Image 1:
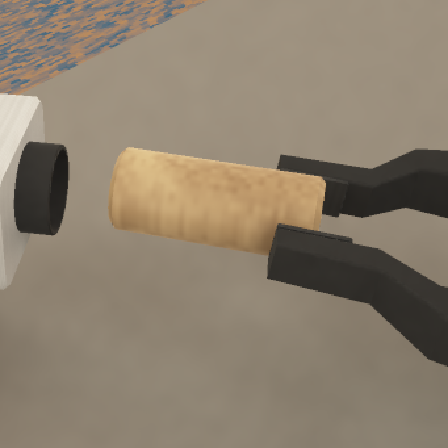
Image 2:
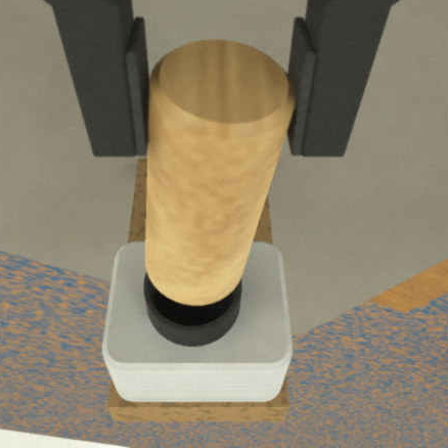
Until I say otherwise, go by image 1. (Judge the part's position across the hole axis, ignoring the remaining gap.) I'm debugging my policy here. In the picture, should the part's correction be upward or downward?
Downward
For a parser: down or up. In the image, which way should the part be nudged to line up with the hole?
down
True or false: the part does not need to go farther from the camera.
False
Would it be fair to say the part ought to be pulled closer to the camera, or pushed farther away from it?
pushed
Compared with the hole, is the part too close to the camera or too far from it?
Too close
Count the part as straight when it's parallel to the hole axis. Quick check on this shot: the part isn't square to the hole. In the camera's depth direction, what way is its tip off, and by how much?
Away from the camera, 4.7°
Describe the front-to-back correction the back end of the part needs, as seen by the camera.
Leaning away from the camera
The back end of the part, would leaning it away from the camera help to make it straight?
Yes
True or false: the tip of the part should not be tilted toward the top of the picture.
True
